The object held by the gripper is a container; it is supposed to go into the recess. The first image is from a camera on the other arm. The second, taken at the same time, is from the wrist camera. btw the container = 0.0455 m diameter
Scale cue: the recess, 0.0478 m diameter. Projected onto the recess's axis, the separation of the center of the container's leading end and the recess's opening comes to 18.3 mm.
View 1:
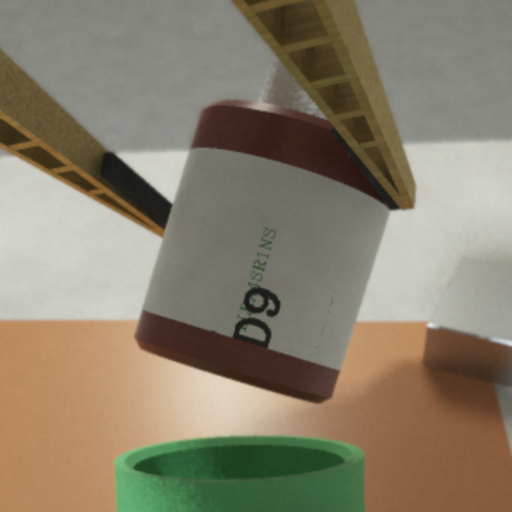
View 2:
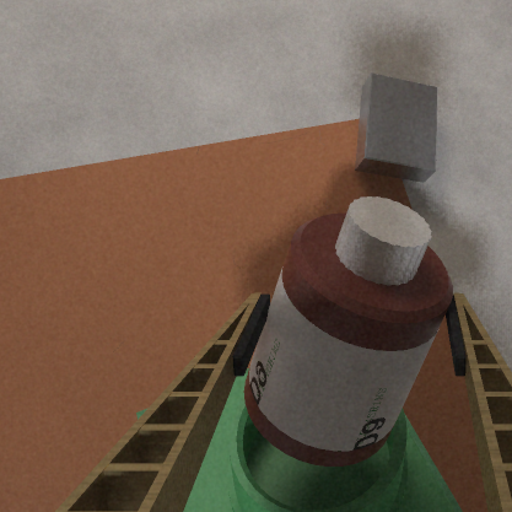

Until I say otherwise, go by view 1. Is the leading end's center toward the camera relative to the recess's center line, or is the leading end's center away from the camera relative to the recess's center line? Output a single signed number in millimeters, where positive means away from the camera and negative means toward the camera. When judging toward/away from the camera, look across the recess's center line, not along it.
-2
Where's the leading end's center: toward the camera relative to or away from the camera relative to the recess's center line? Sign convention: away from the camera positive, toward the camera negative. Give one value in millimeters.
-2
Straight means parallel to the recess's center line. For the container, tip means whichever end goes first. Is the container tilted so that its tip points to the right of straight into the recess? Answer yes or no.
no
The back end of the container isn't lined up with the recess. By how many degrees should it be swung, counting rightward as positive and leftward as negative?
-19°
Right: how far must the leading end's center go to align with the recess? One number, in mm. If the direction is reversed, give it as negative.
+1
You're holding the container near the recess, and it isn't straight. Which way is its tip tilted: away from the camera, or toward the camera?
toward
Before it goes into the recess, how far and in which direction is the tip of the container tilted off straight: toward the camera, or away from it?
4° toward the camera
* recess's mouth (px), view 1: [238, 455]
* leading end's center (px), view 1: [230, 375]
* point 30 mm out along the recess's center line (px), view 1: [234, 321]
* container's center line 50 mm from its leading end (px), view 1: [297, 154]
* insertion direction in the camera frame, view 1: [0.04, 0.99, 0.14]
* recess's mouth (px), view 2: [319, 428]
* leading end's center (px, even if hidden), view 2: [318, 403]
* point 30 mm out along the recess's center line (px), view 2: [319, 372]
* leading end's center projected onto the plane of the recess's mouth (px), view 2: [318, 436]
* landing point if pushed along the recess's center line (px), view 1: [232, 457]
